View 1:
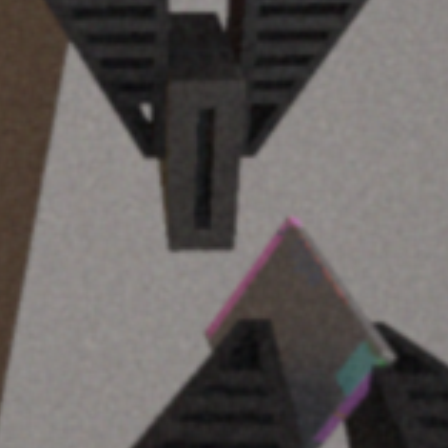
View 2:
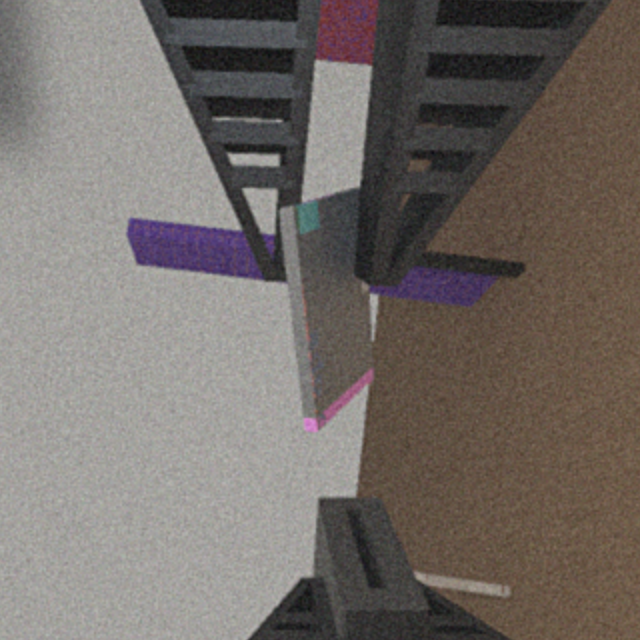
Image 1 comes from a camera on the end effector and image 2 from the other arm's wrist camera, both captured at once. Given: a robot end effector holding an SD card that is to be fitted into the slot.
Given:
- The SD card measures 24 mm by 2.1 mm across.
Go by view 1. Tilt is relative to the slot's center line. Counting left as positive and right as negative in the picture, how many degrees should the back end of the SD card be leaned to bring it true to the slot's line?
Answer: 8.9°

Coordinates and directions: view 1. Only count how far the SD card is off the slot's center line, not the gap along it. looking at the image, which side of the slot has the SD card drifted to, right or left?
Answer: right

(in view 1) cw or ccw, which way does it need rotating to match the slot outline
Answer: ccw

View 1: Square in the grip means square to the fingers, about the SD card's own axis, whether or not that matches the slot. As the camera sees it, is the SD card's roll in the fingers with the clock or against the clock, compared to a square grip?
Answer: with the clock

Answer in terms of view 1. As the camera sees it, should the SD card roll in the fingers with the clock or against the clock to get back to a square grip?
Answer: against the clock

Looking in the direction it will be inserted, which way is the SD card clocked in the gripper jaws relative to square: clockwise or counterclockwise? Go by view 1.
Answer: Clockwise

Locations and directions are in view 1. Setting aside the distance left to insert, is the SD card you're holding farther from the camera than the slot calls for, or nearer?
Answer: Farther
